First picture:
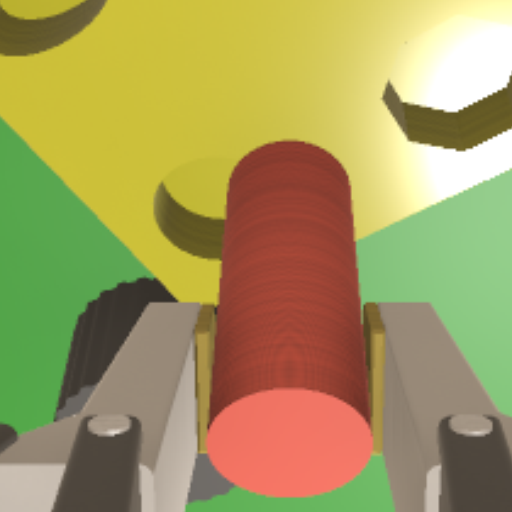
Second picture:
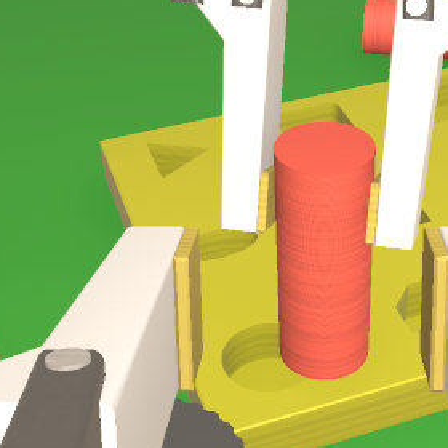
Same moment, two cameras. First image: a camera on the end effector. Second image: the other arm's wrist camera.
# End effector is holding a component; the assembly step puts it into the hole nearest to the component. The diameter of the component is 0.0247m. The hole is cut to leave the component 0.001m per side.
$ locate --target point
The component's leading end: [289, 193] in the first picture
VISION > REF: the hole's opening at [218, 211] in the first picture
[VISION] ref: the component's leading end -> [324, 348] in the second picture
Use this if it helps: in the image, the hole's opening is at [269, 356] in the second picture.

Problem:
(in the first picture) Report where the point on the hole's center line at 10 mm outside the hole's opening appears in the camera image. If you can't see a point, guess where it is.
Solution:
[215, 242]

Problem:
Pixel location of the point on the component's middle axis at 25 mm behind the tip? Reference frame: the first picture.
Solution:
[289, 272]

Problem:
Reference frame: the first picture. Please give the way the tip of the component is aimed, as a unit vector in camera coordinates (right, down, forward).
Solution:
[0.02, -0.66, 0.76]

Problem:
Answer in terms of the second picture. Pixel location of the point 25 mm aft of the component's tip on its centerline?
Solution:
[324, 278]

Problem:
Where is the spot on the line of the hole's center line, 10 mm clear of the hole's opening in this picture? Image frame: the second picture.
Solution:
[268, 330]

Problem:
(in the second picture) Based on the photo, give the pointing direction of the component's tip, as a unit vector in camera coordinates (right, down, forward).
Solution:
[0.02, 0.81, 0.58]

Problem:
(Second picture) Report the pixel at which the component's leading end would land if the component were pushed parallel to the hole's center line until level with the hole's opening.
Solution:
[324, 350]

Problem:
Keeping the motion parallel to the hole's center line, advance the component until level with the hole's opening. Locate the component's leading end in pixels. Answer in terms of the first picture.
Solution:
[289, 191]

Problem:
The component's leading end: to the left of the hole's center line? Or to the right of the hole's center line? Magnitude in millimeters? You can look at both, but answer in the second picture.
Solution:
Right, 15.2 mm

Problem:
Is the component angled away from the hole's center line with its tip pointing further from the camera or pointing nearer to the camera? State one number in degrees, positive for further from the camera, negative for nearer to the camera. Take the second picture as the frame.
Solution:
-2

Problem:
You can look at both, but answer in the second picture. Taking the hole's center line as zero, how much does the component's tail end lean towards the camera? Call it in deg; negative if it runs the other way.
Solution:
-2

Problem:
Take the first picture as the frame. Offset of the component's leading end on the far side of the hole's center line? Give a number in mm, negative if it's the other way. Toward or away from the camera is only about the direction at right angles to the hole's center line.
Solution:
-5.7

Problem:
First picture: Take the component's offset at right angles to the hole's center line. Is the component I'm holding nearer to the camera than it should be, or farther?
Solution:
It's nearer than it should be.
